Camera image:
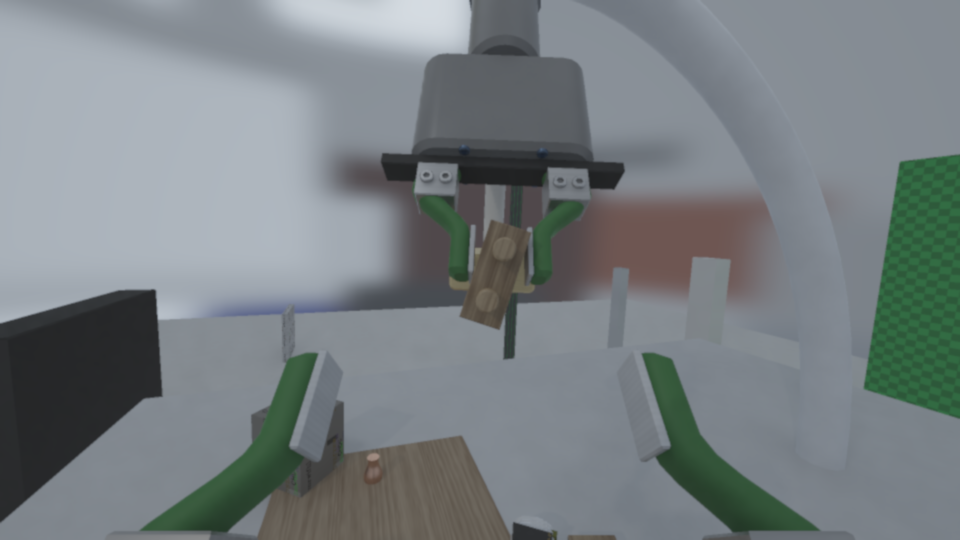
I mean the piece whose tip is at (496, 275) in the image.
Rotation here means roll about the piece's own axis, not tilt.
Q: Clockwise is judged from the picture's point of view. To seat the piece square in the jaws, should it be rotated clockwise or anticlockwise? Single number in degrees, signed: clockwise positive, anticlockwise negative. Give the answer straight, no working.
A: -16

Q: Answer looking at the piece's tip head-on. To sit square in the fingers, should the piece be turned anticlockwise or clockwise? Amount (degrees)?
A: 16 degrees anticlockwise
